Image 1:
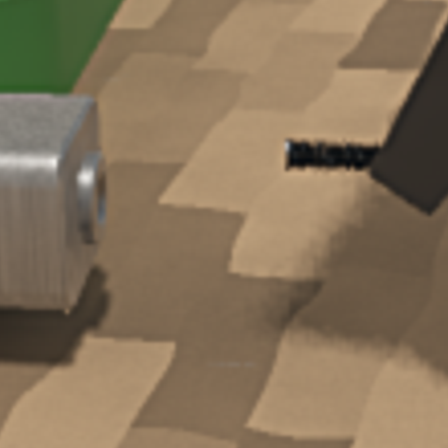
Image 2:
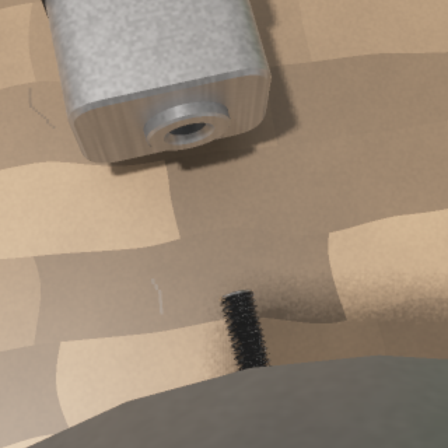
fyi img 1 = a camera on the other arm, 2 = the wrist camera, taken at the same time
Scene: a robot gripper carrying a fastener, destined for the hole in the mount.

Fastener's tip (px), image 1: [285, 154]
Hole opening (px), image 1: [101, 199]
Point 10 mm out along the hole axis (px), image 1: [169, 201]
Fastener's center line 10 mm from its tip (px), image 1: [357, 157]
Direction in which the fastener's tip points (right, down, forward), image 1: [-0.97, -0.02, 0.25]
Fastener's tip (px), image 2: [235, 293]
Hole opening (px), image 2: [189, 134]
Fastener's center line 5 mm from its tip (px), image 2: [245, 330]
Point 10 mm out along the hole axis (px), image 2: [204, 194]
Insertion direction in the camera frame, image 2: [-0.23, -0.91, 0.34]
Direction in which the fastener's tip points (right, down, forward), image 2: [-0.23, -0.92, 0.33]
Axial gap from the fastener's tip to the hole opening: 26.8 mm
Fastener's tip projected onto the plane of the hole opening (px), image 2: [190, 114]
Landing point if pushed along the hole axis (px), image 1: [99, 149]

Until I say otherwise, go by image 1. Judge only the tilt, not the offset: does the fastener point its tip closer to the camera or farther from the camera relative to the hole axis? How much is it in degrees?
0 degrees

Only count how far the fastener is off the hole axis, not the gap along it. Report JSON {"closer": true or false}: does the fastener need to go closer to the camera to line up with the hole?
{"closer": false}

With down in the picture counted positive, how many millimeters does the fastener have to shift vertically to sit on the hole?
7.2 mm
